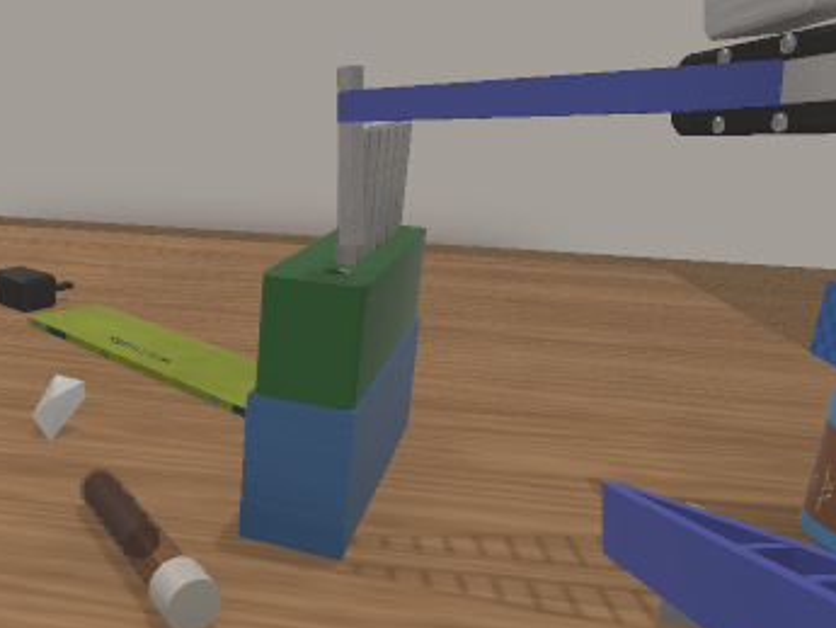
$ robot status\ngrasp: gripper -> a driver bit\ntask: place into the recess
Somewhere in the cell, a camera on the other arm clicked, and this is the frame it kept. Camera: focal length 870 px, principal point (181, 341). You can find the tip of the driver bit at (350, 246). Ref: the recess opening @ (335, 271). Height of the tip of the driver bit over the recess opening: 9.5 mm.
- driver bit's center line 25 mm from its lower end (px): (350, 164)
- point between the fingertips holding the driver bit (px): (338, 107)
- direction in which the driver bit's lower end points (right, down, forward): [0.04, 0.97, 0.22]
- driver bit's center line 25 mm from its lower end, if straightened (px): (358, 164)
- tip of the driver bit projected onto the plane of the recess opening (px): (347, 276)

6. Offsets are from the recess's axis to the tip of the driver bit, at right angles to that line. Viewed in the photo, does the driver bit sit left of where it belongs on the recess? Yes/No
No

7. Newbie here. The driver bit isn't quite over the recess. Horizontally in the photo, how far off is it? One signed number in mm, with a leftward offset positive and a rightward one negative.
-4.0 mm

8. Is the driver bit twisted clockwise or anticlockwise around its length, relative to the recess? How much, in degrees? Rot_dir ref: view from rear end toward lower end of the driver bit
Can't tell exactly from this view: probably between 4.0 degrees anticlockwise and 44.0 degrees anticlockwise. I'd look again from closer, or from another side.

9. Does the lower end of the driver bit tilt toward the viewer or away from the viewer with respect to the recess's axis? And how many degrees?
toward, 3.6 degrees

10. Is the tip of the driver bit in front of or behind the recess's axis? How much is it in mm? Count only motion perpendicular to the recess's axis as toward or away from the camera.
Can't tell exactly from this view: somewhere between 9.0 mm in front and 7.0 mm behind. A closer look or another angle would help.
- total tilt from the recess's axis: 6.4 degrees
